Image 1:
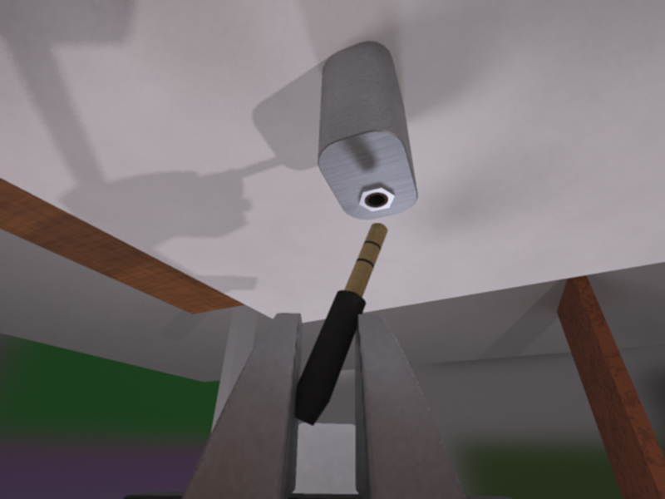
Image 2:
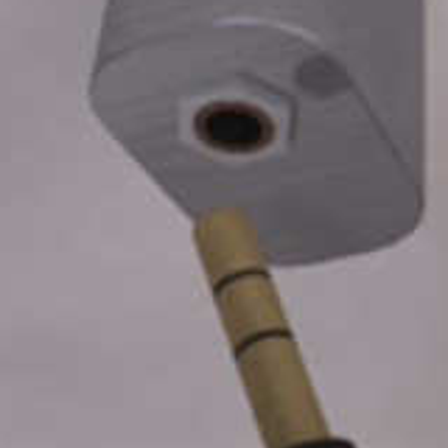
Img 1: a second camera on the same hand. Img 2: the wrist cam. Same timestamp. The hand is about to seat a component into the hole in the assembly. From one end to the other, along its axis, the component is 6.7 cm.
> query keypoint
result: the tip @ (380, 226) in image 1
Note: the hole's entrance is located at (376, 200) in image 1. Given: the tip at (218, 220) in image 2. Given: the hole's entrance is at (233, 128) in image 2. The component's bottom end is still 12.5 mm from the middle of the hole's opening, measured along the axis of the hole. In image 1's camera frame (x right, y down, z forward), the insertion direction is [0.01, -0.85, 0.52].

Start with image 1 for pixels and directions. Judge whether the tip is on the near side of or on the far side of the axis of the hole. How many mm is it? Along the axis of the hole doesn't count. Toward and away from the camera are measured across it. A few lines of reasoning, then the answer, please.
Image 1: tip at (380, 226), hole at (376, 200)
Image 2: tip at (218, 220), hole at (233, 128)
Let g be the gap along the axis, d the offset away from image 1's camera, and s the offset to the right in image 1
s ≈ 0.7 mm
In image 1 it looks 9.6 mm out along the axis: 0.77 g + 0.64 d = 9.6
In image 2 it looks 9.9 mm out along the axis: 0.77 g - 0.6 d + 0.22 s = 9.9
Solving: g = 12.6 mm, d = -0.1 mm
Answer: 0.1 mm to the near side
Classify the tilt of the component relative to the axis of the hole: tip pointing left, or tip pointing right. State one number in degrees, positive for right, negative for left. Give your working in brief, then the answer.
Tip at (380, 226)
50 mm back along its center line: (327, 358)
If it were straight, that would be at (390, 371)
The difference has a component of 62.4 px left
At about 3.49 px/mm, that's 62.4 / 3.49 = 17.9 mm
Its rear end leans asin(17.9 / 50) = 21° that way, so its tip points right
Answer: 21
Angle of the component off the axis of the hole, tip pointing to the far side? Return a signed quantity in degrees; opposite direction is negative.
4
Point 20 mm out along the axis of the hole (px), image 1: (379, 244)
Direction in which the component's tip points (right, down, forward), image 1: [0.37, -0.79, 0.48]
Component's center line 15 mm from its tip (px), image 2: (259, 334)
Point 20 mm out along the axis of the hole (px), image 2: (217, 278)
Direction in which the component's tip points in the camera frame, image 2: [-0.35, -0.80, 0.49]
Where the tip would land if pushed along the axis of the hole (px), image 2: (228, 129)
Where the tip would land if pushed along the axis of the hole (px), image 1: (378, 199)
